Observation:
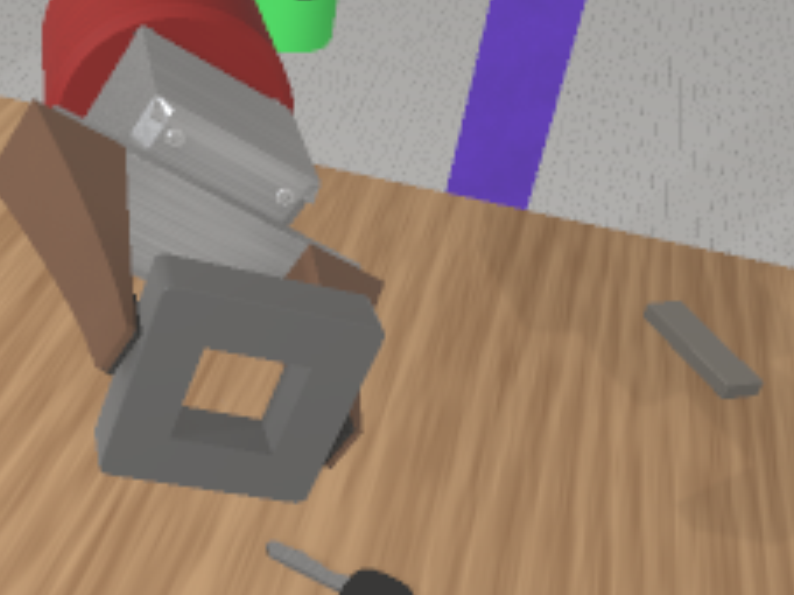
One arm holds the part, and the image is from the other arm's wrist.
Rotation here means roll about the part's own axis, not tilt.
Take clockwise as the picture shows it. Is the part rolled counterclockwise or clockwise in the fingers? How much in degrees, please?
14° counterclockwise

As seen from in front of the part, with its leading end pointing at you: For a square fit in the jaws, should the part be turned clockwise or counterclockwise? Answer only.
Clockwise

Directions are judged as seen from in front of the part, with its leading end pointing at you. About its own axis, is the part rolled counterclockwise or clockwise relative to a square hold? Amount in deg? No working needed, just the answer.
14° counterclockwise
